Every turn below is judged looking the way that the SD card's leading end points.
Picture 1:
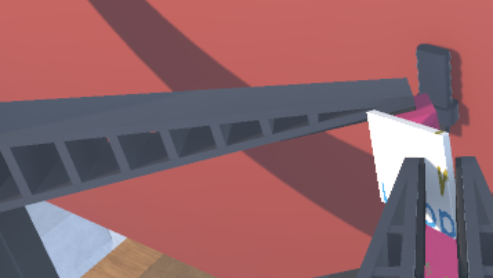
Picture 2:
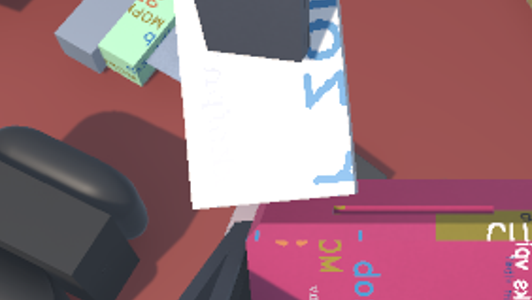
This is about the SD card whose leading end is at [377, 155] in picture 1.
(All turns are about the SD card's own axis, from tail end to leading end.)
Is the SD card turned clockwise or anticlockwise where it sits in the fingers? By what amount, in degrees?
anticlockwise, 8°

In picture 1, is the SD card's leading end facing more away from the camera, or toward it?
away

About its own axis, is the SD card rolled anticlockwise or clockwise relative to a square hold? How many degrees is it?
anticlockwise, 8°
